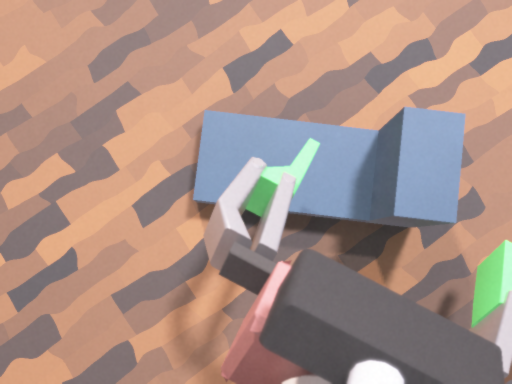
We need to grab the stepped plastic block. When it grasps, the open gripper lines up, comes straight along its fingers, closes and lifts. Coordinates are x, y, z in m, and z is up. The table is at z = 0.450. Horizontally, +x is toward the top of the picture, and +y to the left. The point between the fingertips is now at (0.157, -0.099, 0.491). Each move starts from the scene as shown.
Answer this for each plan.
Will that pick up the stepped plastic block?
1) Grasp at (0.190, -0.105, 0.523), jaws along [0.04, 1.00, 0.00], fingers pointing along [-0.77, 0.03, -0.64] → Yes
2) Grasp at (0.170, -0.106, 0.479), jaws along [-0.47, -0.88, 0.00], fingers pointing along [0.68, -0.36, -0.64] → Yes
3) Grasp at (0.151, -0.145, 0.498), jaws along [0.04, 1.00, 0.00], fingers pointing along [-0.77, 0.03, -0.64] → No
